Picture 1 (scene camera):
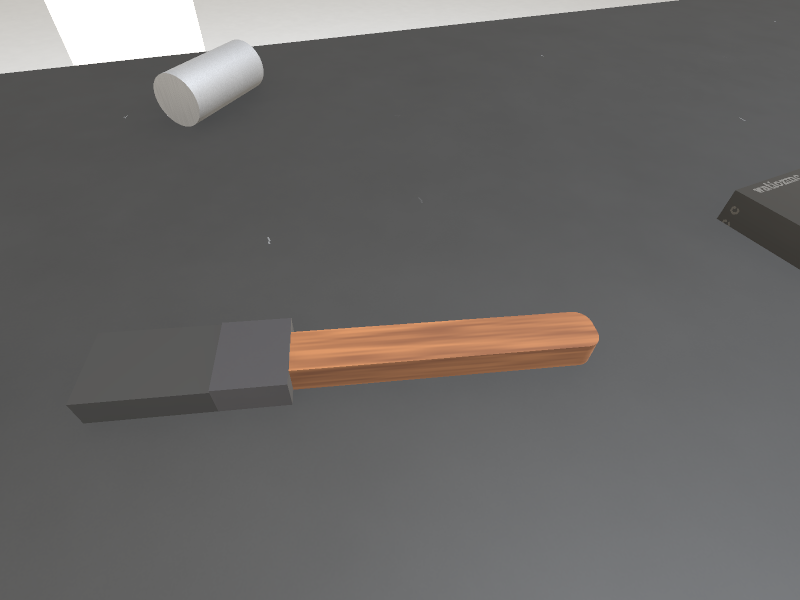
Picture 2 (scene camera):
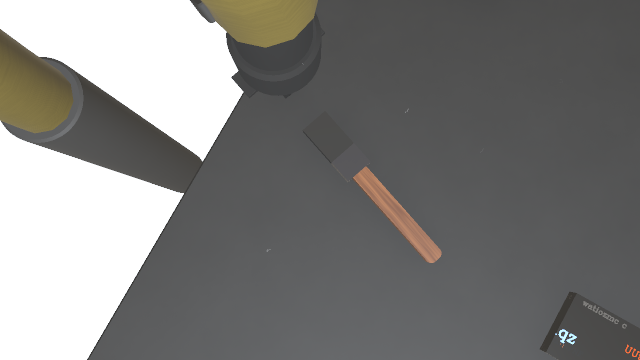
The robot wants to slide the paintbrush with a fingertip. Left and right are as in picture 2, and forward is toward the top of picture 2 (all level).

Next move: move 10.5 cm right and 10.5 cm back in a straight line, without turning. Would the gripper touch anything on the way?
Yes
